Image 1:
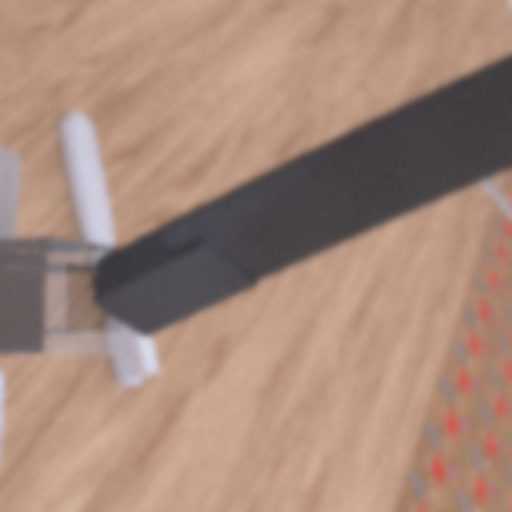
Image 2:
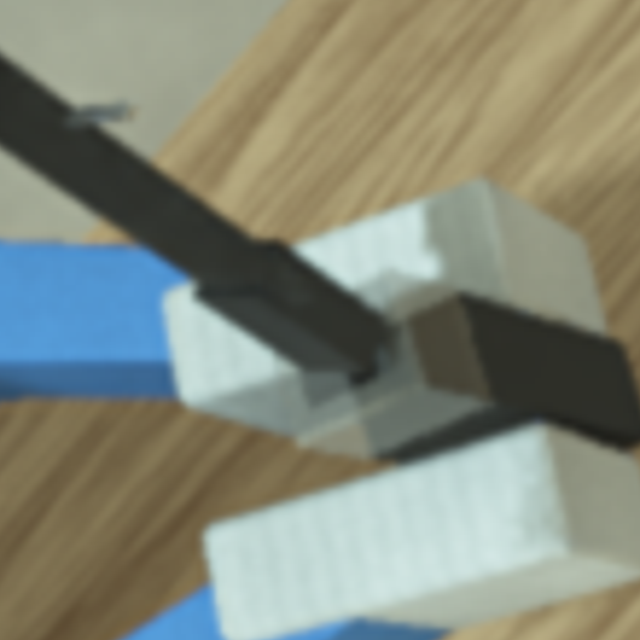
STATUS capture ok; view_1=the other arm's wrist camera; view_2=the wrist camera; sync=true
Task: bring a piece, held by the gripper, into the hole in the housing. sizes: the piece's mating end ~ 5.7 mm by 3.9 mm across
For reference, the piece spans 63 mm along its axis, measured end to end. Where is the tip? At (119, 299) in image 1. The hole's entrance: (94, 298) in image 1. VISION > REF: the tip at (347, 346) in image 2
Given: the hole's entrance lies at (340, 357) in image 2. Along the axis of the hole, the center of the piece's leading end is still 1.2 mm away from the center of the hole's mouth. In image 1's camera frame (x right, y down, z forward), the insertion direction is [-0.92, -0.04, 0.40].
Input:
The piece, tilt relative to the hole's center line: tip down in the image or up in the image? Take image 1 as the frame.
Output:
down

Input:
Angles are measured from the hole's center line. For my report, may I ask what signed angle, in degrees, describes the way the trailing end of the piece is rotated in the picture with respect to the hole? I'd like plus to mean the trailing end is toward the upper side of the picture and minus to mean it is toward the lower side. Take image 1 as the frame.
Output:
+20°

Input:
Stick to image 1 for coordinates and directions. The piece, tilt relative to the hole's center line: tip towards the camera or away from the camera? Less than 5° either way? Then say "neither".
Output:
neither

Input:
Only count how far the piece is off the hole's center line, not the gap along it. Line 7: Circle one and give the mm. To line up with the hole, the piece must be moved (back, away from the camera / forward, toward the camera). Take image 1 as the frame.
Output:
Forward, toward the camera, 1.4 mm

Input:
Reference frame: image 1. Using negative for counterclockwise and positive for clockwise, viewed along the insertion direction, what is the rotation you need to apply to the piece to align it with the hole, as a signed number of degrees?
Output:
-27°
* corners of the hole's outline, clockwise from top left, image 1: (67, 262), (122, 269), (120, 332), (65, 329)
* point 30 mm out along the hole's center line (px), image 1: (488, 293)
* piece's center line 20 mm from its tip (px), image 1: (347, 188)
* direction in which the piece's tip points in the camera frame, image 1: [-0.85, 0.31, 0.42]
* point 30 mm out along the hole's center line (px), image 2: (19, 275)
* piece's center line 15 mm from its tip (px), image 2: (182, 232)
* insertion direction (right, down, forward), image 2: [0.44, 0.24, 0.87]
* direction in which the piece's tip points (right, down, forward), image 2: [0.55, 0.51, 0.66]
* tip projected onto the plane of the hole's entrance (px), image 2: (358, 349)
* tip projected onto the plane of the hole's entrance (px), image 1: (106, 299)

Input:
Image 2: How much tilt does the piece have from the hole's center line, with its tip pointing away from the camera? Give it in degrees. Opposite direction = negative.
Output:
-14

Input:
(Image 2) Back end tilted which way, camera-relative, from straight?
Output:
Away from the camera.

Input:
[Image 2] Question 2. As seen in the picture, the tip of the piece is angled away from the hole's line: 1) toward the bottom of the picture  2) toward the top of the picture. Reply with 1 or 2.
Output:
1

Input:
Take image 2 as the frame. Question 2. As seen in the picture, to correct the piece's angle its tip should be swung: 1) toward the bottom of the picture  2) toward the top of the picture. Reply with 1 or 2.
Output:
2

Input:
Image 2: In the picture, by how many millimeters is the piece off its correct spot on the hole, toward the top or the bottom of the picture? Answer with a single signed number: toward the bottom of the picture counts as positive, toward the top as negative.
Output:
-0.7 mm
